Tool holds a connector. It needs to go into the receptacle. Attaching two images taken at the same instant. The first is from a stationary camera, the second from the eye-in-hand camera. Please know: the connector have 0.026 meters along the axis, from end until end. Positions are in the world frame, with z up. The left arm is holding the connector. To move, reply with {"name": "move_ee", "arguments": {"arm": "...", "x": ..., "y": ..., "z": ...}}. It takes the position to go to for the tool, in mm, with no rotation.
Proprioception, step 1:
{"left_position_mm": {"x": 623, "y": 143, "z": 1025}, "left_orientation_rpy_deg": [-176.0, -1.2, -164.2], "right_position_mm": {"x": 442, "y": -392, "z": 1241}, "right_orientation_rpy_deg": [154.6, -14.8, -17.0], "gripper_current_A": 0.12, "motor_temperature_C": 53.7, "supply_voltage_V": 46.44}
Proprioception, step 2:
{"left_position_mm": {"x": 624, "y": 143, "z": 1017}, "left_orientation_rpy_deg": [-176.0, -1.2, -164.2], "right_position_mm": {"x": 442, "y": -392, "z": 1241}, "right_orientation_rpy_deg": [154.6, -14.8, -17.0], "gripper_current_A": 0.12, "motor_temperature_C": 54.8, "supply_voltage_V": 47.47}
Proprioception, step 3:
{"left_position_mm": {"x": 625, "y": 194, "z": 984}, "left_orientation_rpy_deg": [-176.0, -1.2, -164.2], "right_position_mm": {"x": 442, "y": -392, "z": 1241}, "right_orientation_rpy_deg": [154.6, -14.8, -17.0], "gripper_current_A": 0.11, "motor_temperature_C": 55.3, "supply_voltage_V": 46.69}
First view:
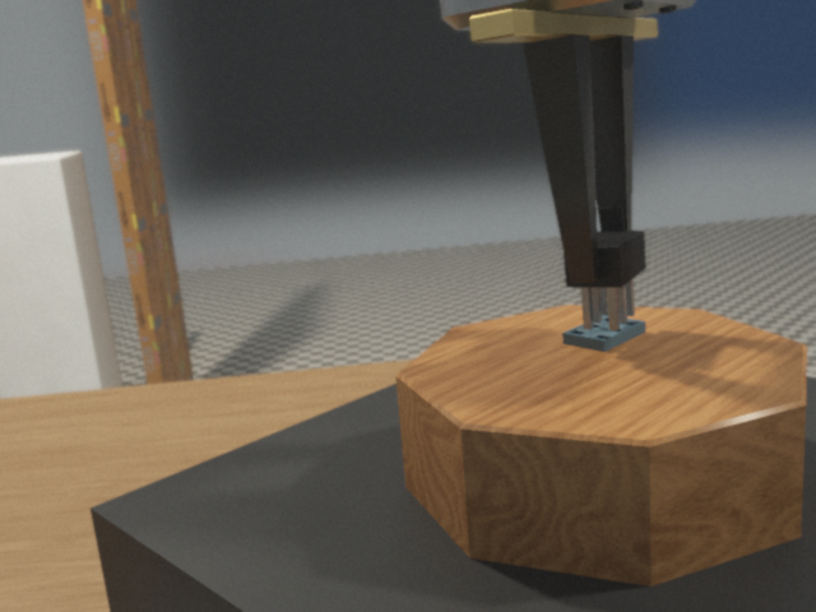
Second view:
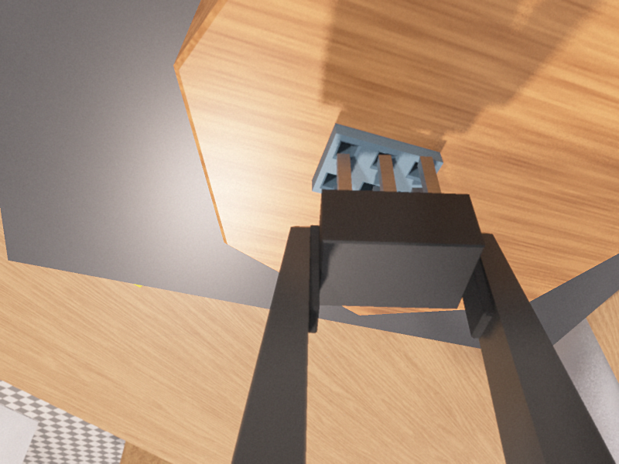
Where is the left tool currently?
{"x": 625, "y": 194, "z": 984}

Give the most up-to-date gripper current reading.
0.11 A
